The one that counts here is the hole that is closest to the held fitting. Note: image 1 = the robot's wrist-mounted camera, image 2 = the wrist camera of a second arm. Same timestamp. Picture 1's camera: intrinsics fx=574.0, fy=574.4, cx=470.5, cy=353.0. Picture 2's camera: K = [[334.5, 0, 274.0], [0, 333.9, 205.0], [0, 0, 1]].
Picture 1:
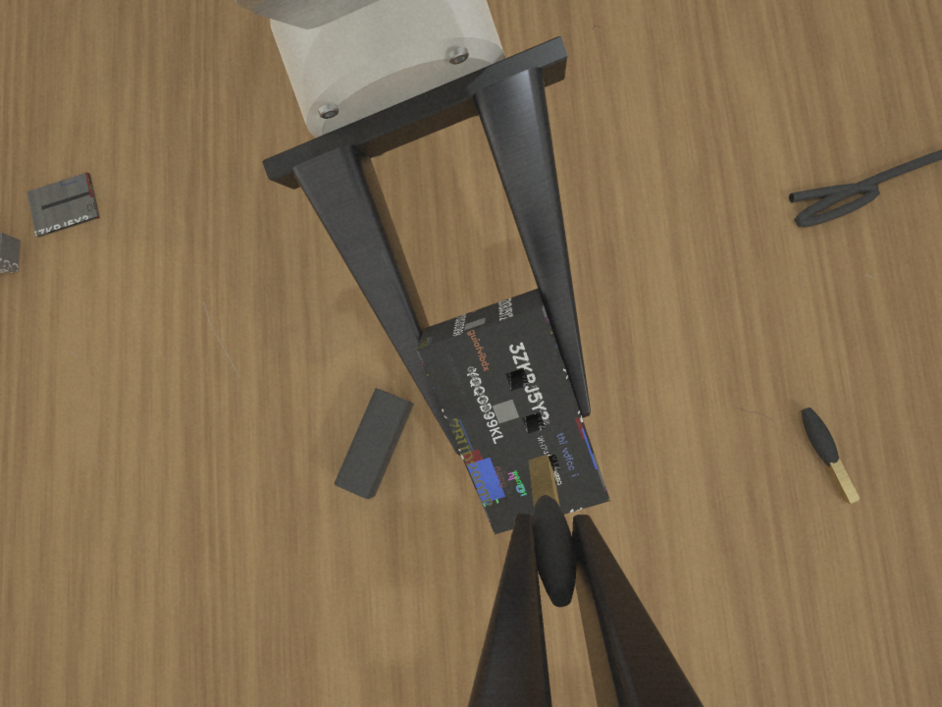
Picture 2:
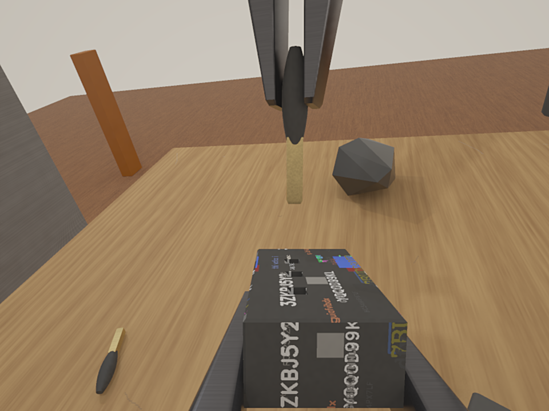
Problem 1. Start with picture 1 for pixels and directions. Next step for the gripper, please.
It's lined up and straight, so guide it straight in.
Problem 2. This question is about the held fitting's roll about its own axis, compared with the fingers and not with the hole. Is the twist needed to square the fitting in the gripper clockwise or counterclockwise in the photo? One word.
clockwise
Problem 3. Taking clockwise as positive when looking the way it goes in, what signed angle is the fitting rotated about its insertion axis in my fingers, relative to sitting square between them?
-19.7°
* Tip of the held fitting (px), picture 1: (540, 463)
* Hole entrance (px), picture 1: (533, 423)
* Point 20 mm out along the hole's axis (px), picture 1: (539, 461)
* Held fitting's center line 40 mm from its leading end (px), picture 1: (559, 587)
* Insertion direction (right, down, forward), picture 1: [0.04, -0.33, 0.94]
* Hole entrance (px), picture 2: (294, 273)
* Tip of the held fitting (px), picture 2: (294, 203)
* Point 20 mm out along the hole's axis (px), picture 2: (294, 205)
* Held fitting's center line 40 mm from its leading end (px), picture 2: (295, 56)
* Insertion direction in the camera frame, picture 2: [0.00, 0.99, 0.12]
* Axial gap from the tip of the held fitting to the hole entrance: 0.0207 m
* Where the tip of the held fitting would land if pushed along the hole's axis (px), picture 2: (293, 273)
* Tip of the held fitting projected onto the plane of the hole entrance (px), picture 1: (534, 423)
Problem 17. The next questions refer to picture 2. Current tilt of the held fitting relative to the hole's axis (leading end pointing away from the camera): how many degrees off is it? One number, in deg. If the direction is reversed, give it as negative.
0.1
